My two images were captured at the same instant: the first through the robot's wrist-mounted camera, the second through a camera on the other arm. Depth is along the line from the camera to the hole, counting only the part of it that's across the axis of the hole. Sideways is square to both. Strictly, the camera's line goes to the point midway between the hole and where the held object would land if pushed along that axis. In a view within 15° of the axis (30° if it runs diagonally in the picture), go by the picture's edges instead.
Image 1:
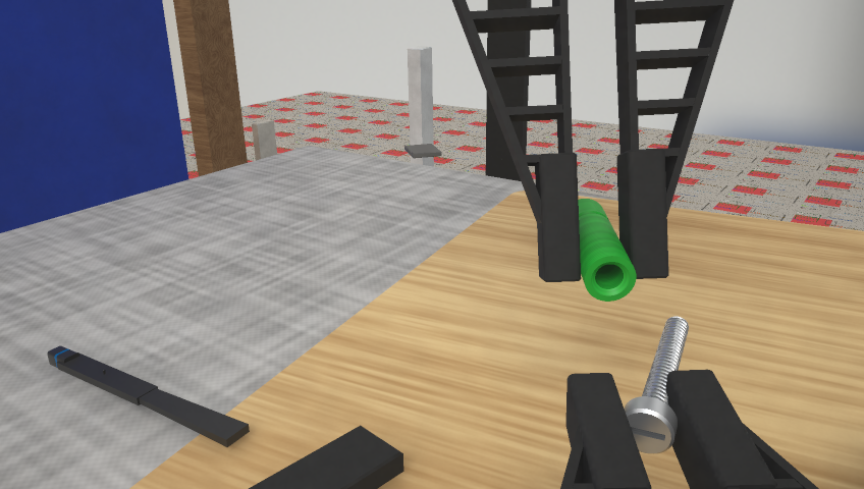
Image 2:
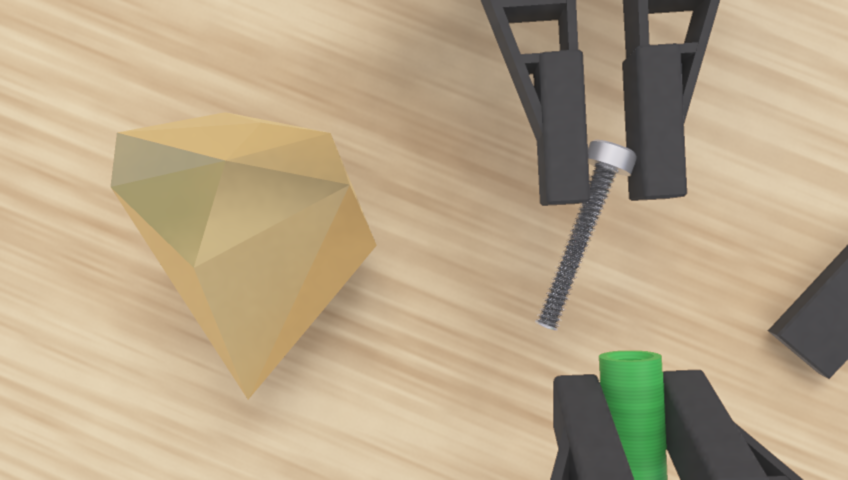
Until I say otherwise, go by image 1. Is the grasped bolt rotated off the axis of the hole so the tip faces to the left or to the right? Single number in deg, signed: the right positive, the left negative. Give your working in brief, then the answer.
Tip at (677, 325)
30 mm back along its center line: (653, 407)
If it were straight, that would be at (725, 413)
The difference has a component of 62.4 px to the left
At about 5.73 px/mm, that's 62.4 / 5.73 = 10.9 mm
Its back end leans asin(10.9 / 30) = 21° that way, so its tip points to the right
Answer: 21
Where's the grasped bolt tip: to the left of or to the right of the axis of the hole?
right
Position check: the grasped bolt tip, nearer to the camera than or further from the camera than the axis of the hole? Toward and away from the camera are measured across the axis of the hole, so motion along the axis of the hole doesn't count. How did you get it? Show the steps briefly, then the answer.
Image 1: tip at (677, 325), hole at (610, 279)
Image 2: tip at (545, 326), hole at (629, 355)
Let g be the gap along the axis, d the offset away from image 1's camera, and s the offset to the right in image 1
s ≈ 8.2 mm
In image 1 it looks 14.6 mm out along the axis: 0.49 g + 0.87 d - 0.05 s = 14.6
In image 2 it looks 5.7 mm out along the axis: 0.98 g + 0.14 d - 0.12 s = 5.7
Solving: g = 4.7 mm, d = 14.6 mm
Answer: further
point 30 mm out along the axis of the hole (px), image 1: (644, 355)
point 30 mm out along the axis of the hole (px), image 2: (621, 191)
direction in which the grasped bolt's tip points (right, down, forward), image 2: [-0.35, 0.94, 0.03]
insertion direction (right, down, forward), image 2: [0.05, 1.00, 0.01]
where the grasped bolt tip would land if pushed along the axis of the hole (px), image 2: (547, 350)
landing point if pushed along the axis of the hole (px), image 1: (671, 314)
